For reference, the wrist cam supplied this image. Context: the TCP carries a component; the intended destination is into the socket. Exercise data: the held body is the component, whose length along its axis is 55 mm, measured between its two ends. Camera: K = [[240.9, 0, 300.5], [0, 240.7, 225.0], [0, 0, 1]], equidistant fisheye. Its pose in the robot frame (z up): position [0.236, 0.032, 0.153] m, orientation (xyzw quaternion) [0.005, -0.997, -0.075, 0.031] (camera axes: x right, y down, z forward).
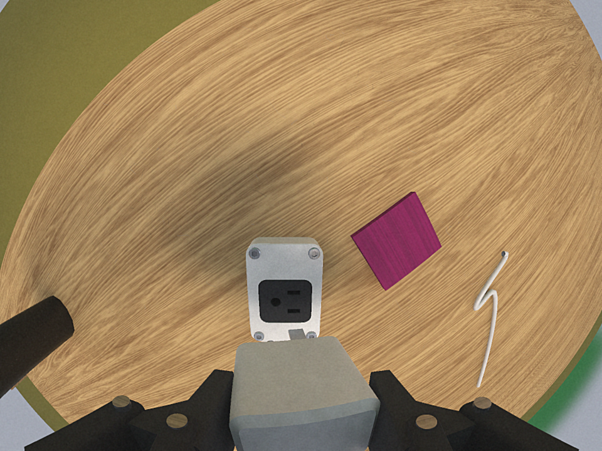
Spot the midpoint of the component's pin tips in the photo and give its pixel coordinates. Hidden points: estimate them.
[283, 343]
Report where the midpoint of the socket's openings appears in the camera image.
[285, 302]
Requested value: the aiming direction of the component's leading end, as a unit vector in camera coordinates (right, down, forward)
[-0.18, -0.06, 0.98]
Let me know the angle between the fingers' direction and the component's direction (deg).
11
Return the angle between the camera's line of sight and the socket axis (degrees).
27
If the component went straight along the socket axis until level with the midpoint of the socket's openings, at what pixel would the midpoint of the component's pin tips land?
[284, 299]
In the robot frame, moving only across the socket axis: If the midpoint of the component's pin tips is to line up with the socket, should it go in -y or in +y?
+y
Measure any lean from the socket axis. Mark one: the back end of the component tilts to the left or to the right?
right
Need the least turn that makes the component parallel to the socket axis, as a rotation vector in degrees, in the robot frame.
[-5, 7, 0]
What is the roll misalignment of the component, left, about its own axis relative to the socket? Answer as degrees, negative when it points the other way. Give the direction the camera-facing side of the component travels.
+1
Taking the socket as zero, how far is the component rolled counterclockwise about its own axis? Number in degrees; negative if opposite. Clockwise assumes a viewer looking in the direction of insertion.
+1
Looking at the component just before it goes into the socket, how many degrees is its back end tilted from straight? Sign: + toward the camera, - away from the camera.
+5°
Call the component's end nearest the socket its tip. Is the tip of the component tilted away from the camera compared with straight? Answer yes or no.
yes
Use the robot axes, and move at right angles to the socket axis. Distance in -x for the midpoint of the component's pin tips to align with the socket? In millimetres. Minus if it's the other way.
+0.8
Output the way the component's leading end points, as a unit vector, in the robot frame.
[0.11, 0.09, -0.99]
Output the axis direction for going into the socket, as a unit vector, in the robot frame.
[0.00, 0.00, -1.00]
